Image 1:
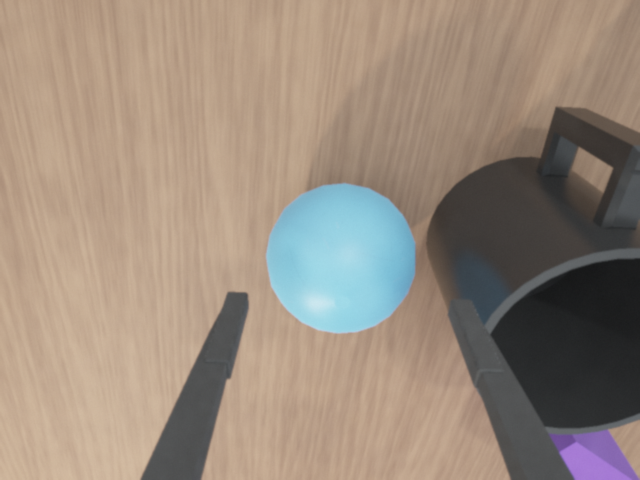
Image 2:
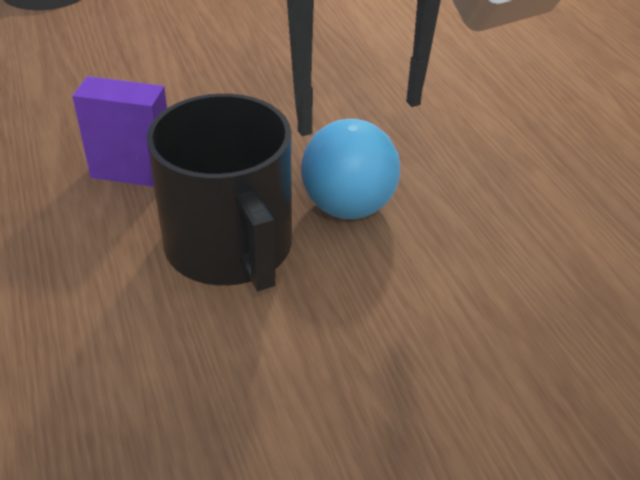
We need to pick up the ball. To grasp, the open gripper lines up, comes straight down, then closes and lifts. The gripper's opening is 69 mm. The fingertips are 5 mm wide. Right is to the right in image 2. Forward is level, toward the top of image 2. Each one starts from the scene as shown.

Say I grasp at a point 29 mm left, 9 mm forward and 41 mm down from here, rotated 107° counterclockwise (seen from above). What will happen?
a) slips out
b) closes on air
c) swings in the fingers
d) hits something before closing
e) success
d

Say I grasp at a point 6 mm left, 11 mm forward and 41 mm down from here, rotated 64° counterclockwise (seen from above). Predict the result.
It's held firmly, and lifts cleanly.

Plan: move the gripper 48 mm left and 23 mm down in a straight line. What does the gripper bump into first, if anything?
The mug
